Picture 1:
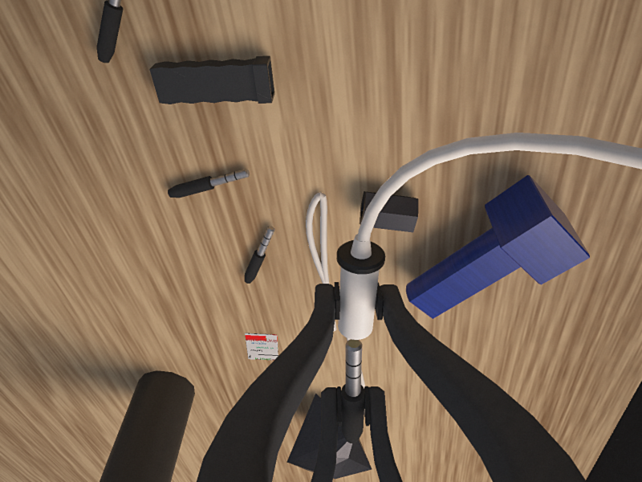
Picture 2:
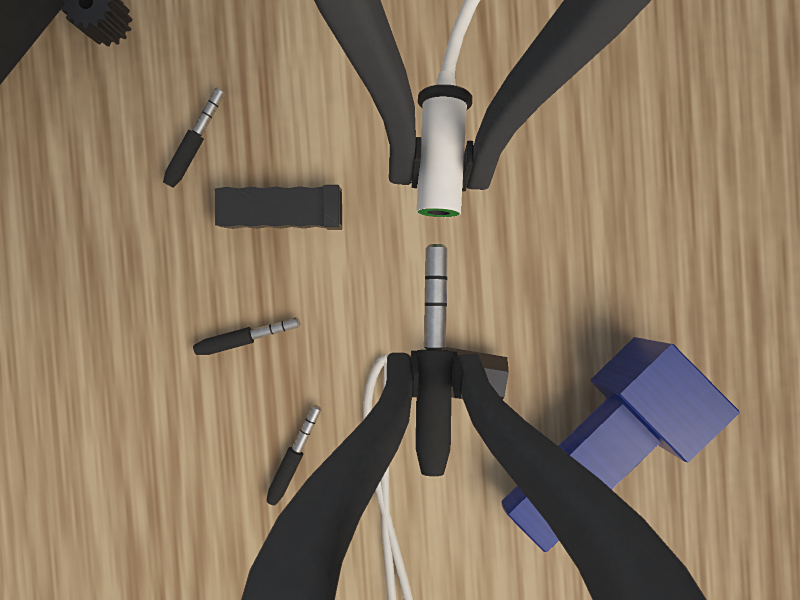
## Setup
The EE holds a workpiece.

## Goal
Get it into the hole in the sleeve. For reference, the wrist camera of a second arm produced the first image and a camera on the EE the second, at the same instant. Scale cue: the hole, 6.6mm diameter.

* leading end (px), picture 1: (353, 343)
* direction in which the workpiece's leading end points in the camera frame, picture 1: [-0.02, -0.79, -0.61]
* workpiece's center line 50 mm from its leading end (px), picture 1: (352, 418)
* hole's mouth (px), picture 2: (438, 212)
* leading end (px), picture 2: (436, 245)
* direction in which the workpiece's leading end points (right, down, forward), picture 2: [0.02, -1.00, 0.03]
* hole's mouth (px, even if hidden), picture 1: (355, 326)
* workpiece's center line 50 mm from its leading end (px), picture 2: (433, 421)
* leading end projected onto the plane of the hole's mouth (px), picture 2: (438, 212)
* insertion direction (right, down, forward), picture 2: [0.06, -1.00, 0.03]
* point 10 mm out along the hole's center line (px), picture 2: (436, 247)
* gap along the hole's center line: 9.2 mm

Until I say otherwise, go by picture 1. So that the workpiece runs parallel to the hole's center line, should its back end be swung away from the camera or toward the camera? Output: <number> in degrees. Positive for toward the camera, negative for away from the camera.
0

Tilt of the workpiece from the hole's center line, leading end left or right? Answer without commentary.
left

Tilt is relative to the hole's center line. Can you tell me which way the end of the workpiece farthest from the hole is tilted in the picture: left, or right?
Right
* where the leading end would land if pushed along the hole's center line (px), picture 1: (355, 326)
